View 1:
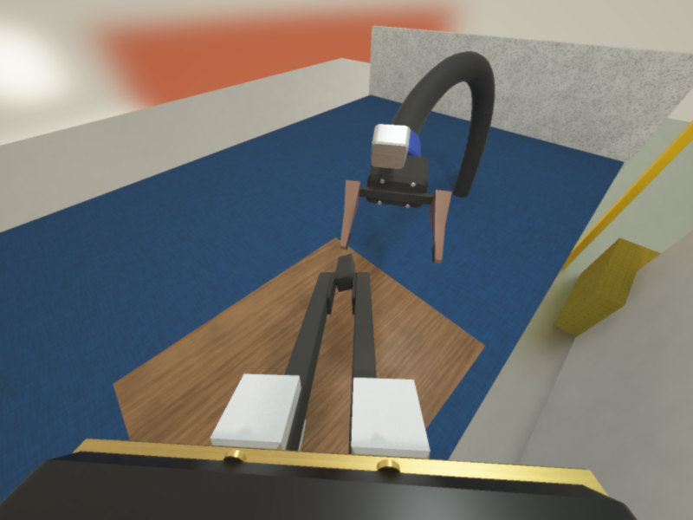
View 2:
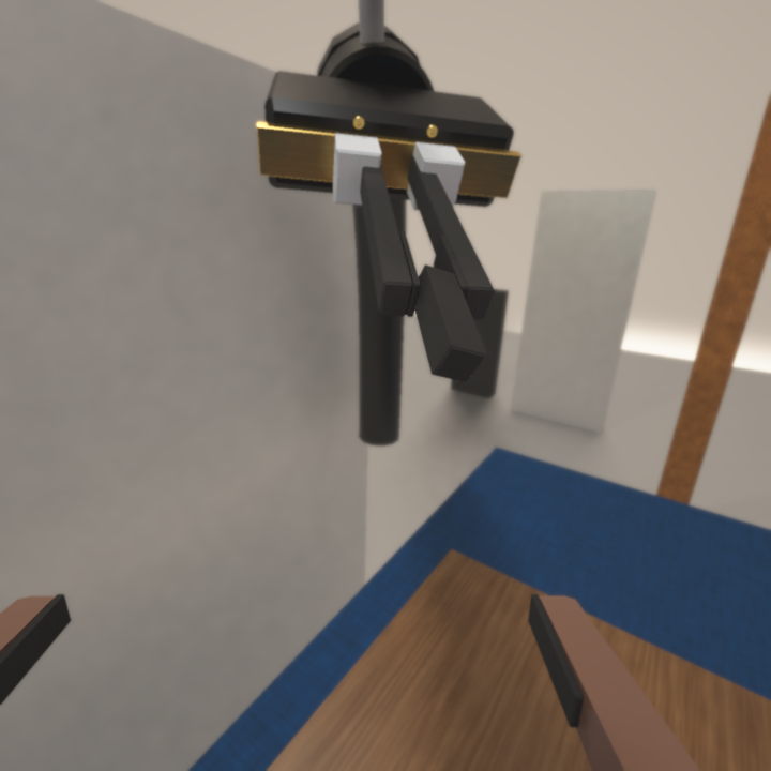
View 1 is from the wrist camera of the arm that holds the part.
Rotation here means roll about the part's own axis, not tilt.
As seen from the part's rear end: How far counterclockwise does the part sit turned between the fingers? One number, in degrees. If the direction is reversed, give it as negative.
15

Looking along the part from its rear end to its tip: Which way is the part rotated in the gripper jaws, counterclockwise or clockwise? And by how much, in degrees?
15° counterclockwise

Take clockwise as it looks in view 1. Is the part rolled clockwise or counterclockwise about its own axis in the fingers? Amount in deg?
15° counterclockwise

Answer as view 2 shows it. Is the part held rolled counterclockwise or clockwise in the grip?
Clockwise
